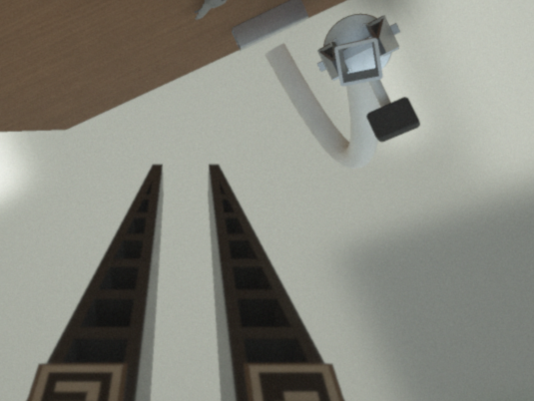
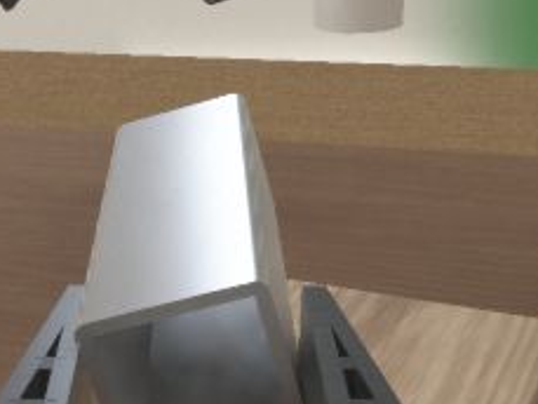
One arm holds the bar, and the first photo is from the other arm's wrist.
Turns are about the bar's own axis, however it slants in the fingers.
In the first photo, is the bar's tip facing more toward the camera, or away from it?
toward
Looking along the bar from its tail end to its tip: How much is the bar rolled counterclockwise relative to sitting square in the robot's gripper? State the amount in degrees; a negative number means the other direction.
16
